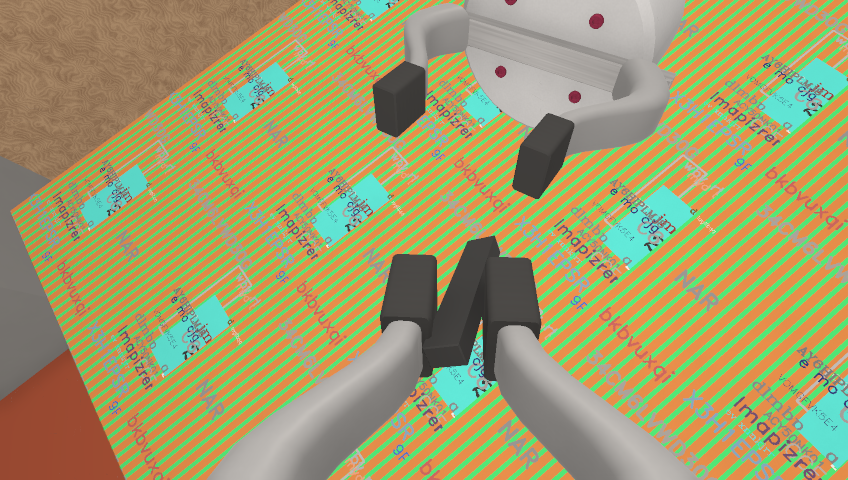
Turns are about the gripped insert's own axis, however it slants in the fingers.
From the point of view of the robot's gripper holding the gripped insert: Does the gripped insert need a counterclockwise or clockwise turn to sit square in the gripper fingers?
clockwise

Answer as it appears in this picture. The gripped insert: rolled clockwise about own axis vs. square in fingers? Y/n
no
